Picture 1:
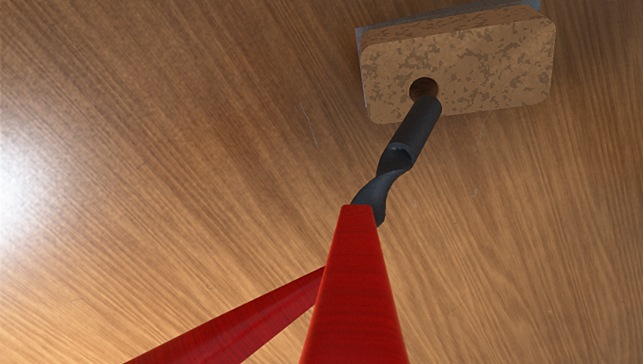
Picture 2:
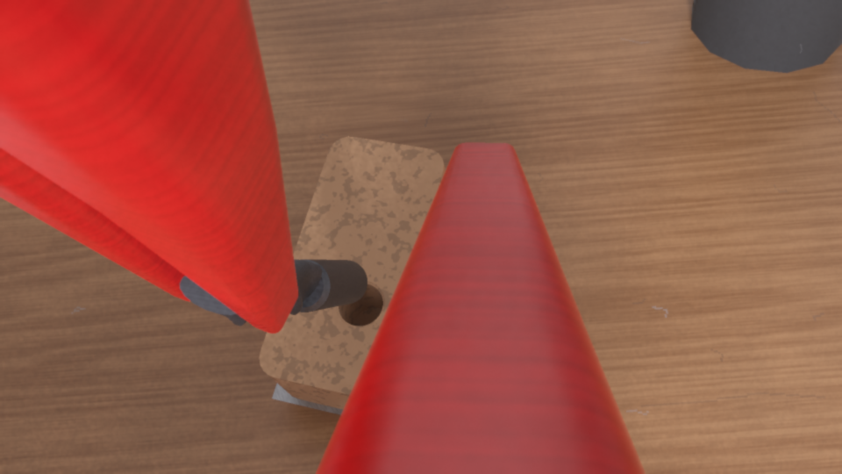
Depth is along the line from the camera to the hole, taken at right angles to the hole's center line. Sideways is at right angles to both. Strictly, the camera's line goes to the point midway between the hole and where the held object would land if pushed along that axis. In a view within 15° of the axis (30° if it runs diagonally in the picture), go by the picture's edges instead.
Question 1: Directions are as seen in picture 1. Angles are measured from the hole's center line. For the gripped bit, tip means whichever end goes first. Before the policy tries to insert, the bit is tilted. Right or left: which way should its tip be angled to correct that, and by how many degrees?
Left, 23 degrees
